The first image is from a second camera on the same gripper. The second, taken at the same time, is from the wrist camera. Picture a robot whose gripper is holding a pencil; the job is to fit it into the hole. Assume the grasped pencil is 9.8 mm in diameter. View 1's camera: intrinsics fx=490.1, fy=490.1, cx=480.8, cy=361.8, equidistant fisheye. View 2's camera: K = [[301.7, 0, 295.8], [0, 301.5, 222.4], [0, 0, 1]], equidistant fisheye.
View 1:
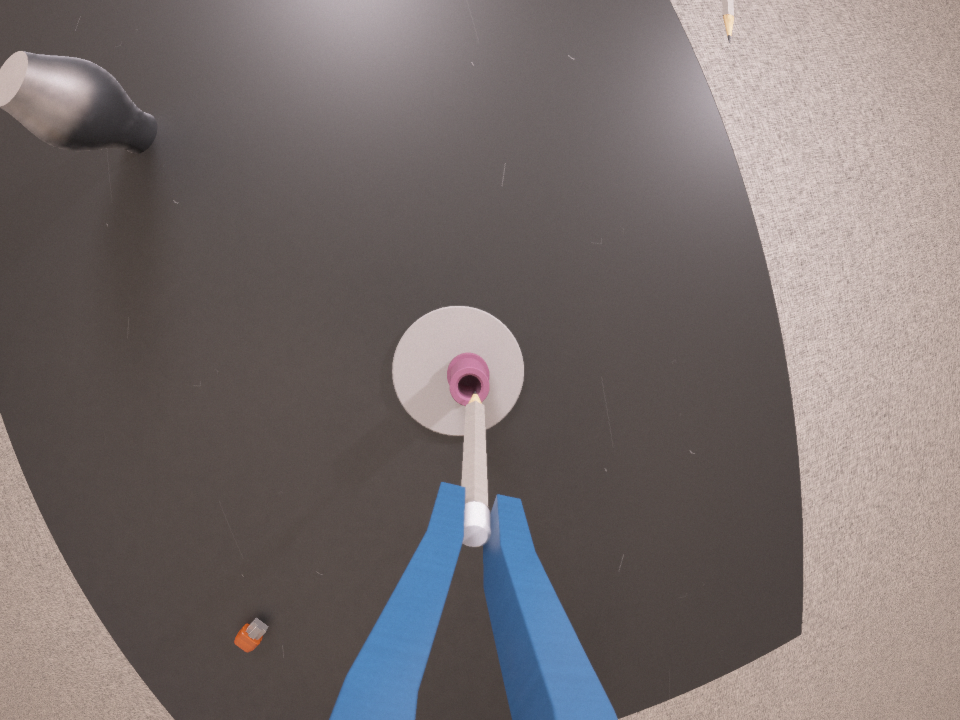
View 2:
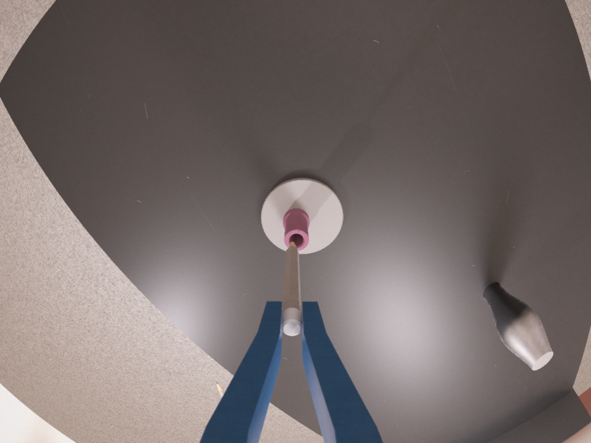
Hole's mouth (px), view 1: (469, 387)
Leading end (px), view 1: (475, 392)
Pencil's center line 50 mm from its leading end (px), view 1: (474, 435)
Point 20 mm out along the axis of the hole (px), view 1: (470, 395)
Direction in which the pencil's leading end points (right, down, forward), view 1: [-0.01, -0.29, 0.96]
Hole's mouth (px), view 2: (296, 240)
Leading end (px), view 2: (292, 240)
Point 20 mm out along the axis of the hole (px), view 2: (296, 253)
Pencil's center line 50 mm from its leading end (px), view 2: (292, 267)
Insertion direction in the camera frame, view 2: [-0.01, -0.43, 0.90]
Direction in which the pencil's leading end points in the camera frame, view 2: [-0.01, -0.29, 0.96]
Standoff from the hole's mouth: 3.1 mm
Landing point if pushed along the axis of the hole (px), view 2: (292, 239)
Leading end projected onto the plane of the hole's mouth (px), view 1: (475, 391)
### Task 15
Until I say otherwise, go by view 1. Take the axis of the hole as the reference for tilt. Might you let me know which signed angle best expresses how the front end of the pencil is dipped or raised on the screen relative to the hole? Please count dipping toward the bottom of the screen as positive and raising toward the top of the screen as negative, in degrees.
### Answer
-8°
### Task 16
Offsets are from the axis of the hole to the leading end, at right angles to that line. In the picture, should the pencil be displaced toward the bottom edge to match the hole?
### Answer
No
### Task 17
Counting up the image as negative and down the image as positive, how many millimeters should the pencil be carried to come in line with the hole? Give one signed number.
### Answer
-2.1 mm
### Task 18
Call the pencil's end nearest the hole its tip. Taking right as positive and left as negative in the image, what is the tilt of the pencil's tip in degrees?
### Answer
2°
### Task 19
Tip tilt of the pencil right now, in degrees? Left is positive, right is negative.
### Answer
-2°
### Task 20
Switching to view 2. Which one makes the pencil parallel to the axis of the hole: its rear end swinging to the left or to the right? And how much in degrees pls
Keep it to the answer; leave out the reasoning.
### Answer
0 degrees
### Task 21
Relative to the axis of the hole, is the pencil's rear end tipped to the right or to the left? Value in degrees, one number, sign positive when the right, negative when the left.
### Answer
0
